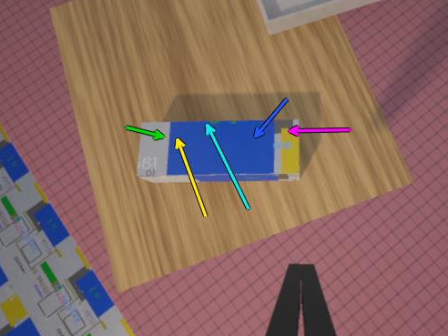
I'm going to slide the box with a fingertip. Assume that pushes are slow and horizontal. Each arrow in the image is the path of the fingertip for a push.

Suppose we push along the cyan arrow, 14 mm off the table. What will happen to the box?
It slides along with almost no turn.
